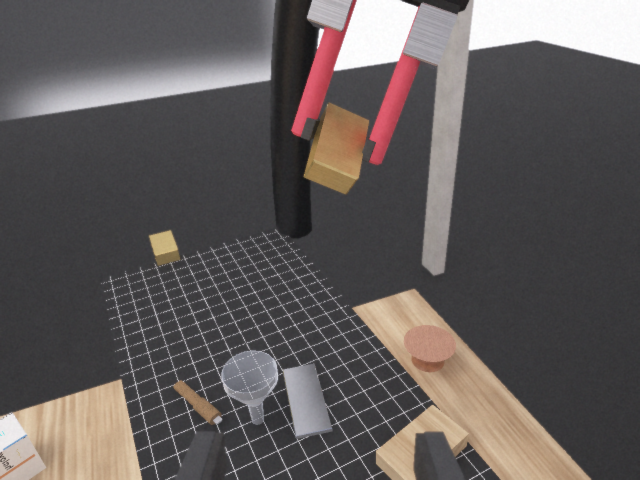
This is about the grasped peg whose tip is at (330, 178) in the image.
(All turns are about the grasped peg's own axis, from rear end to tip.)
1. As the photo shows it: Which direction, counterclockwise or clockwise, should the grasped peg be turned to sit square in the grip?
Counterclockwise
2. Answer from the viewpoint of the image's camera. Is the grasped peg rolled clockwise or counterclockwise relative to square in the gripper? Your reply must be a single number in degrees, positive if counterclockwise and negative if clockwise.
-12
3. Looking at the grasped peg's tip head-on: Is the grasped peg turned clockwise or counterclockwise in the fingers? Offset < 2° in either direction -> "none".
Clockwise
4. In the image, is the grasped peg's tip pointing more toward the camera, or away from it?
Toward
